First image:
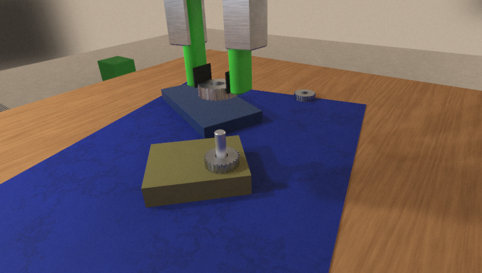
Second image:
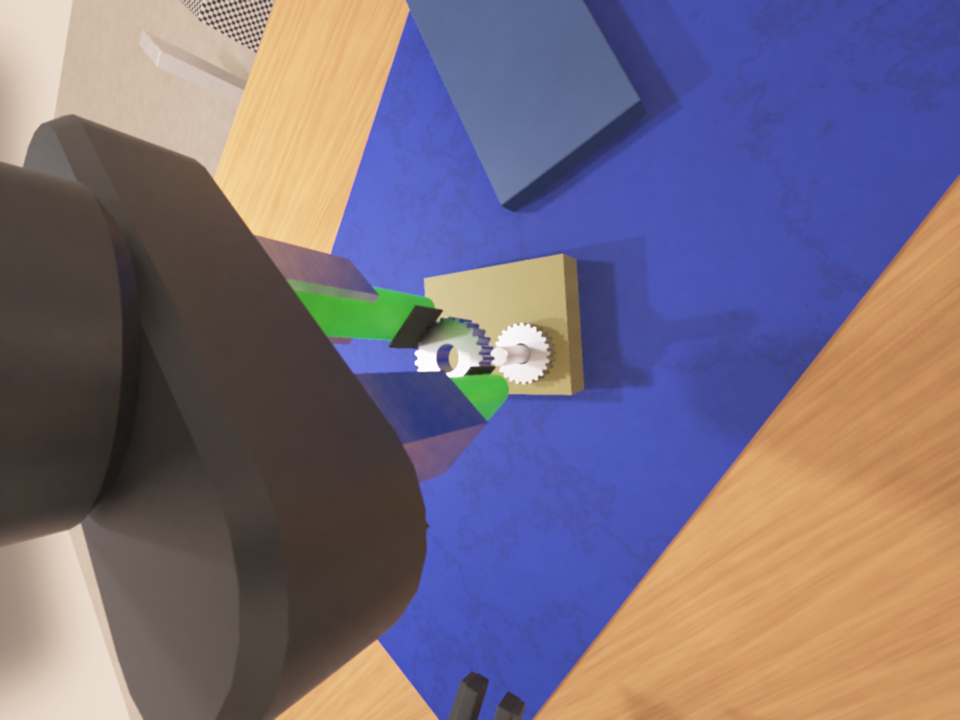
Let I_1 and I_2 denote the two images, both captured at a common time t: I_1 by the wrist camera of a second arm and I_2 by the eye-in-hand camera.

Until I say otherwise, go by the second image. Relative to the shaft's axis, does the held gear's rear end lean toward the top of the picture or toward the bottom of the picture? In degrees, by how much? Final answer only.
4 degrees up

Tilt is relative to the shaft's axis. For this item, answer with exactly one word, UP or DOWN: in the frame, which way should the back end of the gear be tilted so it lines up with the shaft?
DOWN

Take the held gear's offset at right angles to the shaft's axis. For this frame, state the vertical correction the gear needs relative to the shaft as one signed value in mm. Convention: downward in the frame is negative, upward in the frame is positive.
-1.3 mm

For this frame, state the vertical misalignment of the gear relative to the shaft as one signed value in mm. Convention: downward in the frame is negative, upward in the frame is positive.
+1.3 mm

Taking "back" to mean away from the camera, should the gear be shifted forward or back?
back

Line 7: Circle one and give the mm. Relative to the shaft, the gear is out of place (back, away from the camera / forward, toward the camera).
Forward, toward the camera, 1.6 mm
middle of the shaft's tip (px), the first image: (219, 131)
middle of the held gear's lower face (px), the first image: (218, 94)
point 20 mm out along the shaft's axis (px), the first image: (218, 110)
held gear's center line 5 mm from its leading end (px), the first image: (218, 88)
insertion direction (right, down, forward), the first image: [0.03, 0.87, 0.49]
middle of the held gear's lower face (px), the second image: (460, 358)
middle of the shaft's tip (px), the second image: (498, 356)
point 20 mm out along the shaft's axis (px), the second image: (476, 359)
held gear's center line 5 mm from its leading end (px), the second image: (453, 358)
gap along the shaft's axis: 34.1 mm
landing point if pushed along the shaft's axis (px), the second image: (500, 353)
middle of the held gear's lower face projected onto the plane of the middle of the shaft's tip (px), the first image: (221, 130)
